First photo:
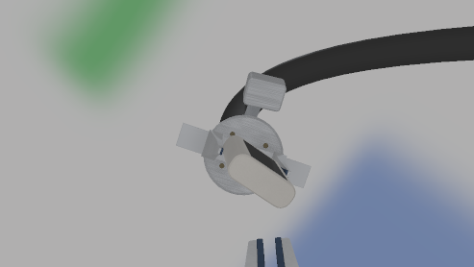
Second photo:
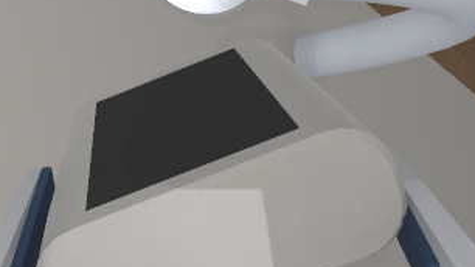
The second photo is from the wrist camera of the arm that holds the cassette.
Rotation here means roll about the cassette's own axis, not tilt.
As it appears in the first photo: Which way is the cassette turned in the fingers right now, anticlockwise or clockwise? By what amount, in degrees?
clockwise, 16 degrees

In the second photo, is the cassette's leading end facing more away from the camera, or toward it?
away
